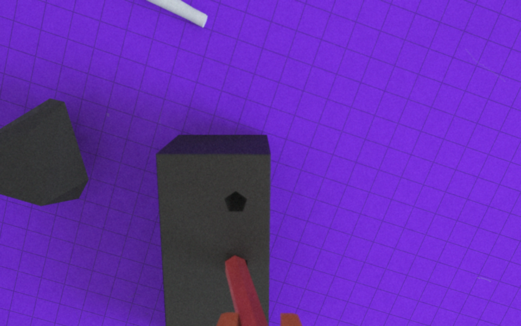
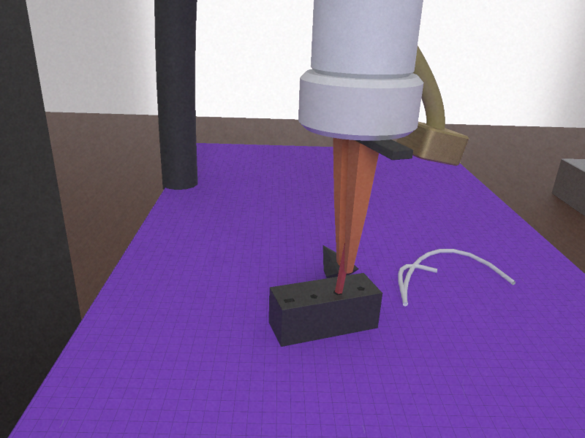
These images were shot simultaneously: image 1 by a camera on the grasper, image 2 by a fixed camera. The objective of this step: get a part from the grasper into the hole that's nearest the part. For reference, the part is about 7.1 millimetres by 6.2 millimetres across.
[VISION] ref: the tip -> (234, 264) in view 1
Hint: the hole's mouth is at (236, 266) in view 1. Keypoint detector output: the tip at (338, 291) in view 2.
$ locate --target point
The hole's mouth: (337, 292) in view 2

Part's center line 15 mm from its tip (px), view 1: (242, 290)
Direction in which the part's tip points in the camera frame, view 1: [-0.21, -0.24, 0.95]
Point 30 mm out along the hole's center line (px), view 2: (340, 261)
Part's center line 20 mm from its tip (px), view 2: (342, 273)
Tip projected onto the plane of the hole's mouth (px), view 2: (338, 292)
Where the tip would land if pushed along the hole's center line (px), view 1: (234, 263)
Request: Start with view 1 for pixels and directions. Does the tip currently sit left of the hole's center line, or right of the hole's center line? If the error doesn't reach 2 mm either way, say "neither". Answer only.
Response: neither
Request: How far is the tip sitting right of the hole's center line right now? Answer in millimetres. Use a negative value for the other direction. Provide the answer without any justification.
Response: -0.5
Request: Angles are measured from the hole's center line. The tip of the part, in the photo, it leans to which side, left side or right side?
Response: left
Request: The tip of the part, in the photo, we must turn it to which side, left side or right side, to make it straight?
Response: right
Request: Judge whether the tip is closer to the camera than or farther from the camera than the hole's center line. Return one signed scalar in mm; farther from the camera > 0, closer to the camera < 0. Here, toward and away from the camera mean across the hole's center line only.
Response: -0.9
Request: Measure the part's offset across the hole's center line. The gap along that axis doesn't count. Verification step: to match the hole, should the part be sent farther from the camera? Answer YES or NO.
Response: YES
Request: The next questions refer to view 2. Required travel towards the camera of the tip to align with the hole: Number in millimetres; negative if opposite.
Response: +0.9
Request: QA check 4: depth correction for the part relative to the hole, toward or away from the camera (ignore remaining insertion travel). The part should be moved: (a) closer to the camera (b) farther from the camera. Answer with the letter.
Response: a
